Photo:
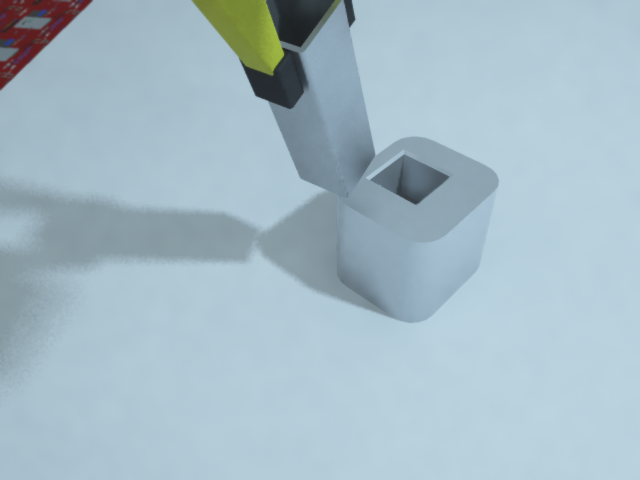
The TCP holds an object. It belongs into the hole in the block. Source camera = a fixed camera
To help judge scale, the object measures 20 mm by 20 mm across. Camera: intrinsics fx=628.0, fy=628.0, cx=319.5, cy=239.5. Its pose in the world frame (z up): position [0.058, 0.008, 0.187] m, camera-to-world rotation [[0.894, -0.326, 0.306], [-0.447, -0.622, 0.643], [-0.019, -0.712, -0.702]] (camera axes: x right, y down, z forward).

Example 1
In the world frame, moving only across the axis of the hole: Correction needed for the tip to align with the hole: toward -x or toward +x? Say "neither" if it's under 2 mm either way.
+x
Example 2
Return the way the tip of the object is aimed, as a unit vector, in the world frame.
[0.30, 0.20, -0.93]
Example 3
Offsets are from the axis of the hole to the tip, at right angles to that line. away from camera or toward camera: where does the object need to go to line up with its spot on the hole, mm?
away from camera, 11.1 mm
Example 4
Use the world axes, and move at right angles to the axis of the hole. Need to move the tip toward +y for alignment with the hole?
No
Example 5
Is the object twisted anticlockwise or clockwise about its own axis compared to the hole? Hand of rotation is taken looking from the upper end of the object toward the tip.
Anticlockwise
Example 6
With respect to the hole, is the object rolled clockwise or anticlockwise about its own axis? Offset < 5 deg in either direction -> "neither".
Anticlockwise
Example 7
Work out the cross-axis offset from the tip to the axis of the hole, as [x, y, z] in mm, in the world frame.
[27.6, -4.2, 0.0]
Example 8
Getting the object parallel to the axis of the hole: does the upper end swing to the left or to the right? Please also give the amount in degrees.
Right, 8 deg
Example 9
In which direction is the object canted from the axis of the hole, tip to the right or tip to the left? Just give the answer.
Right
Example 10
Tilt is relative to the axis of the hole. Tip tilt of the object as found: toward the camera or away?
As found, the tip is tilted 19° away from the camera.
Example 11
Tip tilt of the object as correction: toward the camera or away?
As correction, the tip should be tilted 19° toward the camera.
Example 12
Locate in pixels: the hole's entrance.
(409,176)
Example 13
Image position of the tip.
(337,165)
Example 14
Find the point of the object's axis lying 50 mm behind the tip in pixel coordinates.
(305,64)
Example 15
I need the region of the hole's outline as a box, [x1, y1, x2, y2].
[369, 151, 450, 202]
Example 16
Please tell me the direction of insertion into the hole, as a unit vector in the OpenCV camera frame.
[0.02, 0.71, 0.70]
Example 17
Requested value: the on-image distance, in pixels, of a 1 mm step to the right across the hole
2.8
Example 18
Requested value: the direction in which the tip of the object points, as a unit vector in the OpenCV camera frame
[0.19, 0.44, 0.87]
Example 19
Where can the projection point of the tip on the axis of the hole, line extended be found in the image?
(412,148)
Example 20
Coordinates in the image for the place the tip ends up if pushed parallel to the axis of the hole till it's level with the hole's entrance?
(337,192)
